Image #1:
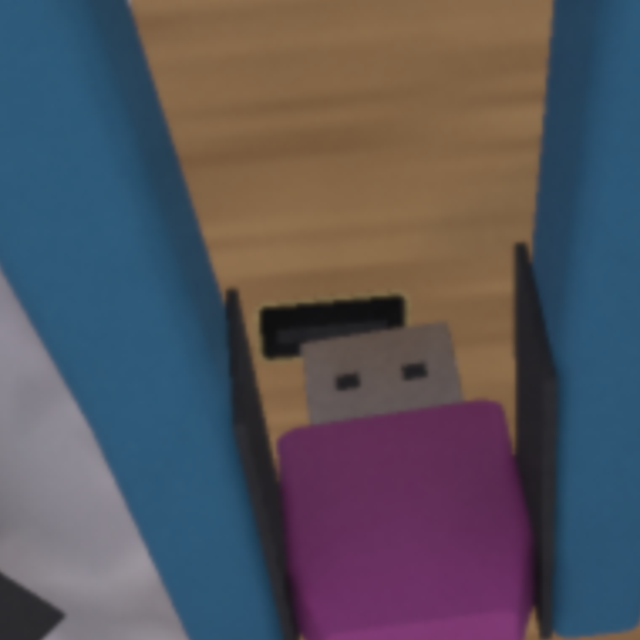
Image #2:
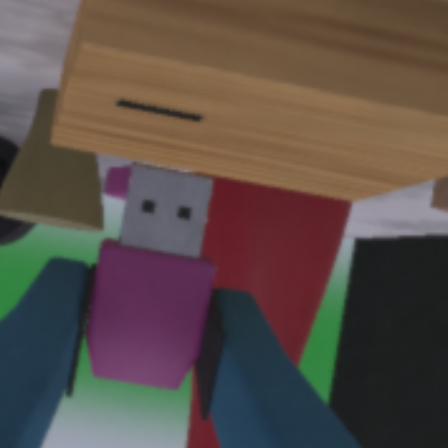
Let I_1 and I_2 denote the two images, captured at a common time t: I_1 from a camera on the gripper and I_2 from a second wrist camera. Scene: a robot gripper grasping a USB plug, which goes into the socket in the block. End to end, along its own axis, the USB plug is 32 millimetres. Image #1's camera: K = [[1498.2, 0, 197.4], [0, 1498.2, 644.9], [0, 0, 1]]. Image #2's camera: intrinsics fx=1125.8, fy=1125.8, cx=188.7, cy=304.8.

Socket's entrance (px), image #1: [332, 327]
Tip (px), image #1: [376, 351]
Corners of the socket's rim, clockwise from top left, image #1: [257, 307], [405, 293], [405, 347], [262, 360]
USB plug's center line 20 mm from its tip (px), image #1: [403, 528]
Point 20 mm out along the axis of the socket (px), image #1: [349, 452]
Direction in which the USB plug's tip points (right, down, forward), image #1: [-0.03, -0.78, 0.63]
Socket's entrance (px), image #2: [159, 110]
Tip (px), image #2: [172, 169]
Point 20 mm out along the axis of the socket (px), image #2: [137, 243]
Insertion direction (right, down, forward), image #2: [0.16, -0.99, 0.02]
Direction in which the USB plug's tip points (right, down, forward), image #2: [0.18, -0.97, -0.17]
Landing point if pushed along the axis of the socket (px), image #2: [182, 112]
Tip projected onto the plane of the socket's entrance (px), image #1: [367, 302]
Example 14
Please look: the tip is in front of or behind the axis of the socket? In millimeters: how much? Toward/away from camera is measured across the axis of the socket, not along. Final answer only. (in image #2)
2 mm in front
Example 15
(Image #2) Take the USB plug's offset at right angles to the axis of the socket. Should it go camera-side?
No.
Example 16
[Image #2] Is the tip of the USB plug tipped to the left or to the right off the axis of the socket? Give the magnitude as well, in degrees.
1° right
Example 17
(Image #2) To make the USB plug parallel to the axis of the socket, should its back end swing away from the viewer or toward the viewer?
Toward
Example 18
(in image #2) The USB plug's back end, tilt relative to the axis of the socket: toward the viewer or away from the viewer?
Away
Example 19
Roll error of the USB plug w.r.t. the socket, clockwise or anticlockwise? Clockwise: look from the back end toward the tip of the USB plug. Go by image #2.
Anticlockwise
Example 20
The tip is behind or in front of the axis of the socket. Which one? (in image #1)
In front
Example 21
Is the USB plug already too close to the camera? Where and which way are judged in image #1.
Yes
